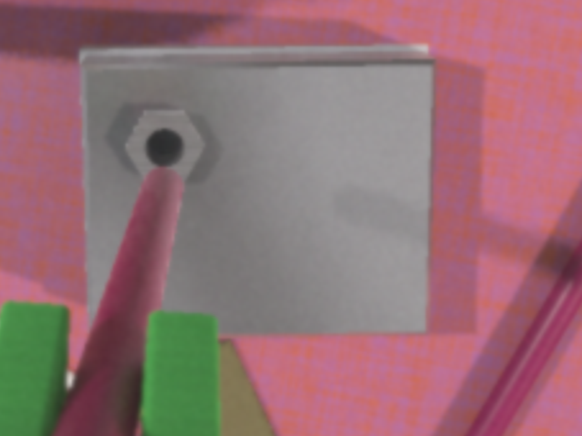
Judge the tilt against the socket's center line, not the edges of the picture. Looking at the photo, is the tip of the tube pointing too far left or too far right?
It's pointing too far right.
